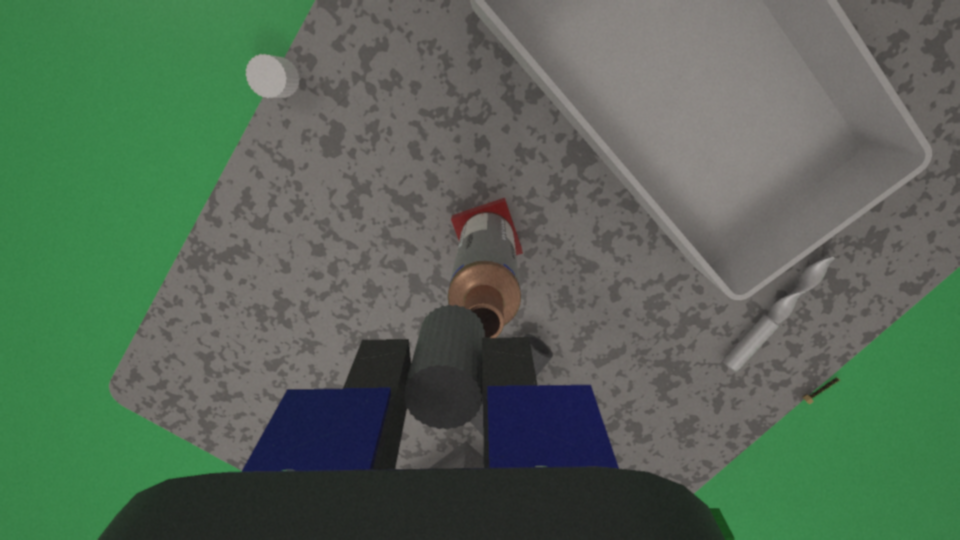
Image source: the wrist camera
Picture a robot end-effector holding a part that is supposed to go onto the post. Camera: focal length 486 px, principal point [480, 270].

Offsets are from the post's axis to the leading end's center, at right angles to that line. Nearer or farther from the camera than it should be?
nearer
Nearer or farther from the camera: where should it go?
farther
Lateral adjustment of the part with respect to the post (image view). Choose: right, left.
Right
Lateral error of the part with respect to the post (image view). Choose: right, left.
Left
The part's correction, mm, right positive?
8.9 mm
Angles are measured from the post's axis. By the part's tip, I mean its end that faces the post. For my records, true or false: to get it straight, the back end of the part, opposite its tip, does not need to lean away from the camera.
True
